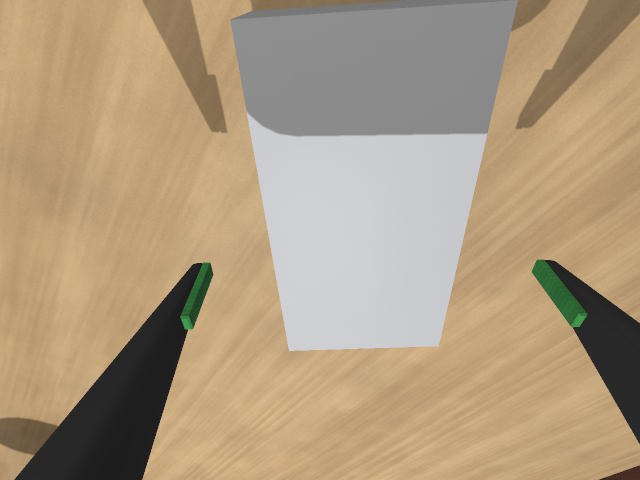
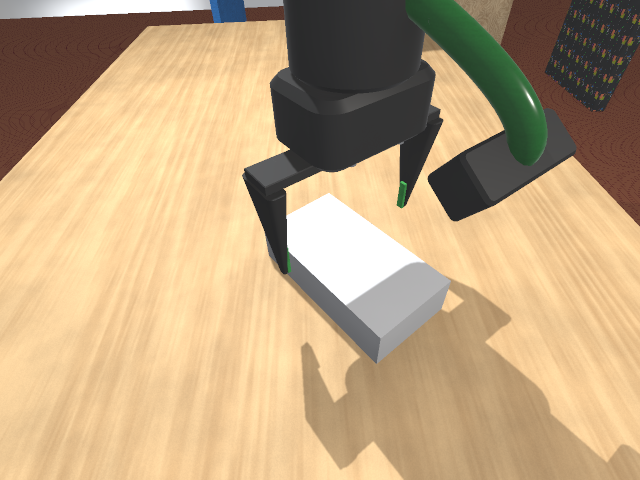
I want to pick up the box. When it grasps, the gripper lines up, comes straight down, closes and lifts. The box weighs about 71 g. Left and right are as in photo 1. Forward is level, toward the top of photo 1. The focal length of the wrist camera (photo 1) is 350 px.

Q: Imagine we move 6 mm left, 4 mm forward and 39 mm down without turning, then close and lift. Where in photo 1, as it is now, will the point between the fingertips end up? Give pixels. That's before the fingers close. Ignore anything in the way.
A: (346, 194)

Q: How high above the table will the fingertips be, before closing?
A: 9 mm

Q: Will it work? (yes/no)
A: yes
